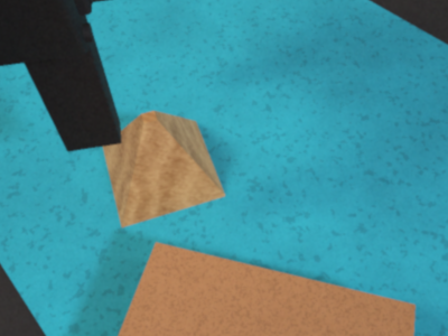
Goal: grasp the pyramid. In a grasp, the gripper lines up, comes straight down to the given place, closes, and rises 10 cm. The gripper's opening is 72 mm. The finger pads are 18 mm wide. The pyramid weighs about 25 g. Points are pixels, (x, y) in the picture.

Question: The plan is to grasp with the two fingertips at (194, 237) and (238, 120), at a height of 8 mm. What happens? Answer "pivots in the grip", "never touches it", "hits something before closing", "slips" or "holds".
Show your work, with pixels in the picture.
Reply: Way in: clear.
The fingers overlap it by 11 mm from their tips.
They meet a corner or a slope.
That's too steep for friction to hold.
Answer: slips
